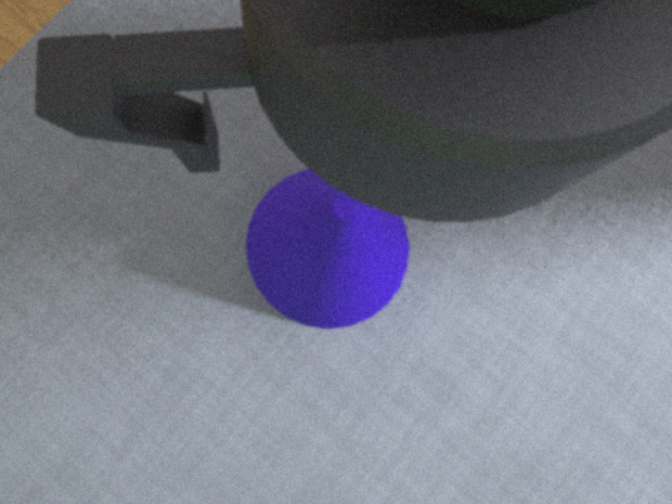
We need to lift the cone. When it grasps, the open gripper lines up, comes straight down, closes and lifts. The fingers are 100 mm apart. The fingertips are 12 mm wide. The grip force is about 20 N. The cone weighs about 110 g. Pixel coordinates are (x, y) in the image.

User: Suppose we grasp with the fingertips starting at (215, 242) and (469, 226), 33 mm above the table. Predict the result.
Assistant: It's held firmly, and lifts cleanly.
